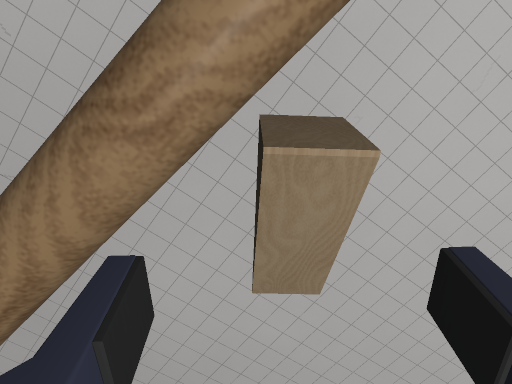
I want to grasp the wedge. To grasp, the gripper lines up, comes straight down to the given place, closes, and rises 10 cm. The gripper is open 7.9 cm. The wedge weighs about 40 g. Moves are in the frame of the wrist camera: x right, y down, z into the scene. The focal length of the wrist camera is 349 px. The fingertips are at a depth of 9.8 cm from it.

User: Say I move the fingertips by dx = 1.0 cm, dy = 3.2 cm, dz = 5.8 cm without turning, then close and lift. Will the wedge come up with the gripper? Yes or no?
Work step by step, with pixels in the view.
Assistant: Open fingertips: (211, 323) and (387, 318)
Their height above the table: 1.8 cm
Way in: clear.
Between the pads: nothing. They close 1.1 cm short of it.
Answer: No
